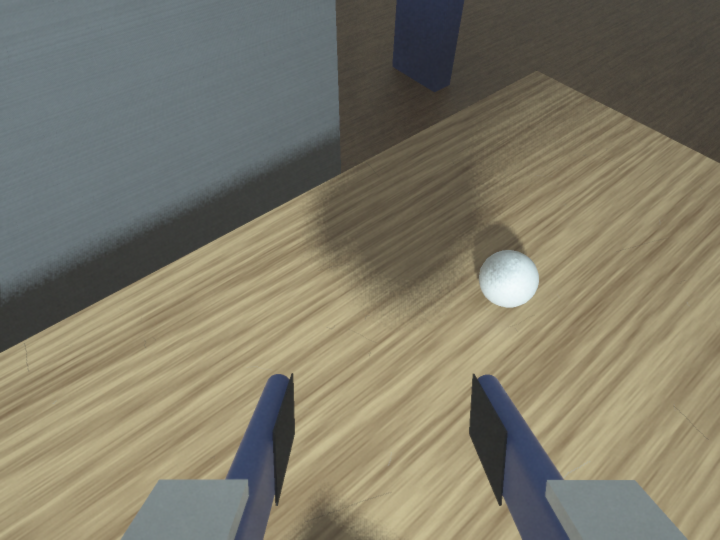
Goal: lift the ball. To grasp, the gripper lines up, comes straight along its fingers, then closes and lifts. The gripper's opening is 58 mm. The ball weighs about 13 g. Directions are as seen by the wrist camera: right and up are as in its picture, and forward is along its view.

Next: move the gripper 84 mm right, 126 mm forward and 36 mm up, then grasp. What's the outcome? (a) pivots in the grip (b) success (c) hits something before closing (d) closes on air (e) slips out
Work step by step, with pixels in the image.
Open fingertips: (463, 282) and (559, 283)
Their height above the table: 19 mm
Way in: clear.
The fingers overlap it by 13 mm from their tips.
Width at the pads: 32 mm
Once gripped, the pads press on it about 20° from head-on.
Weight: about 13 g
Center of mass: (508, 278)
The pads can hold that.
Answer: b

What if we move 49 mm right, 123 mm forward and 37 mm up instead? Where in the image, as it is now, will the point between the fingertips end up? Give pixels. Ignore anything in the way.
(454, 281)

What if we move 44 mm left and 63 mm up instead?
(248, 213)

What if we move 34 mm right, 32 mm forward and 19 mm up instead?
(464, 331)

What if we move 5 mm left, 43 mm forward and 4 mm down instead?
(366, 384)

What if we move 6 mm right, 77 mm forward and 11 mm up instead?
(386, 337)

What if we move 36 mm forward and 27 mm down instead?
(378, 444)

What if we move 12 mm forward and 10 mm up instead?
(380, 364)
